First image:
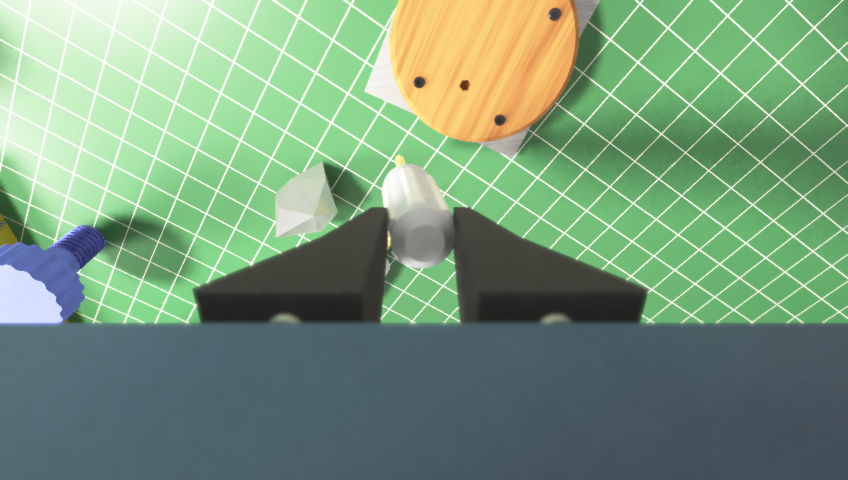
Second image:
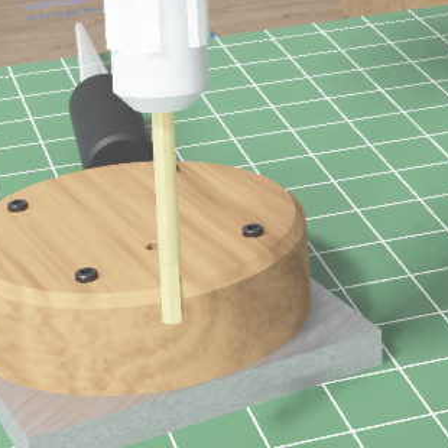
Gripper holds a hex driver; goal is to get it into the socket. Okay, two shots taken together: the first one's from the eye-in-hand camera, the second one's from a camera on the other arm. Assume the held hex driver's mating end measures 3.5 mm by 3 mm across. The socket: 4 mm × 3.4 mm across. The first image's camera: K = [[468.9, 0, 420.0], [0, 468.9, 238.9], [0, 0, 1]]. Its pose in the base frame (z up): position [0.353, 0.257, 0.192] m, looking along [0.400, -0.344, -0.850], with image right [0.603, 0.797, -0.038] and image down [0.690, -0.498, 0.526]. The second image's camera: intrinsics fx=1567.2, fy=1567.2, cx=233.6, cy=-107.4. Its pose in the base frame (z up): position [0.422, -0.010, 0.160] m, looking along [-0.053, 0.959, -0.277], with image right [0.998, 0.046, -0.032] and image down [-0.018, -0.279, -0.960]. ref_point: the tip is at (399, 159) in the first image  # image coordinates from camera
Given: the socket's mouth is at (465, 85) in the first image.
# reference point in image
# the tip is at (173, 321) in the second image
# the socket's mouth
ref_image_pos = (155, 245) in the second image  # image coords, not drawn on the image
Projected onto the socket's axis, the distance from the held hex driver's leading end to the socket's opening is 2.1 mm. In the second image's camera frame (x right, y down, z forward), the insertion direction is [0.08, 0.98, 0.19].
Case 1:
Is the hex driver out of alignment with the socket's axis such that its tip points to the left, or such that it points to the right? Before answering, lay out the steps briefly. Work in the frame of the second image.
Tip at (173, 321)
30 mm back along its center line: (163, 132)
If it were straight, that would be at (157, 139)
The difference has a component of 7.3 px to the right
At about 6.5 px/mm, that's 7.3 / 6.5 = 1.1 mm
Its rear end leans asin(1.1 / 30) = 2° that way, so its tip points to the left
So: left
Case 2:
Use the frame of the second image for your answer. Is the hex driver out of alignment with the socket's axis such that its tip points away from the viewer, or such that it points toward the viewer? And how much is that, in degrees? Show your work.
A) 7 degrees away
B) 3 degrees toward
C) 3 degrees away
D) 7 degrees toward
If it were straight, the hex driver would be seen about 64° from end-on
It's seen about 71° from end-on
Its rear end leans 71 - 64 = 7° away from the viewer, so its tip points toward the viewer
So: D
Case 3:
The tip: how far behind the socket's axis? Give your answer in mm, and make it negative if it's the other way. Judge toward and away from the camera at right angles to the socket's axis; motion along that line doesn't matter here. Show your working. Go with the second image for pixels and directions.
Tip at (173, 321), socket at (155, 245)
Gap along the axis ≈ 2.1 mm
Pushed straight in, it lands at (174, 334)
Its miss has a component of 89.9 px toward the viewer
Scale that way ≈ 2.55 px/mm
Offset = 89.9 / 2.55 = 35.3 mm
So: -35.3
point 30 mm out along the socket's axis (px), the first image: (474, 100)
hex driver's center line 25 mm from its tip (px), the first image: (404, 177)
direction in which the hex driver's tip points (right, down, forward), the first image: [-0.11, -0.39, 0.91]
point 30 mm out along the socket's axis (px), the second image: (141, 84)
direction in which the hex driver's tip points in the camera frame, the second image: [0.05, 1.00, 0.07]
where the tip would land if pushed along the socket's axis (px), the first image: (399, 157)
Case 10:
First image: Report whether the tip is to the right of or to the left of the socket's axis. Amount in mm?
23.8 mm left
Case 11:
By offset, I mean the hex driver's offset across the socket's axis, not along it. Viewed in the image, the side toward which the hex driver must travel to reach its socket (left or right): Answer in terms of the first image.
Right
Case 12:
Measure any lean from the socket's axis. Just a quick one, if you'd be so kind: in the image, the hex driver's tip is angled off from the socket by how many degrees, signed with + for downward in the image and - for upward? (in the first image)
+3°
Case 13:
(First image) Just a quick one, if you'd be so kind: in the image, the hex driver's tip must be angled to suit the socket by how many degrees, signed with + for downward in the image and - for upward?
-3°
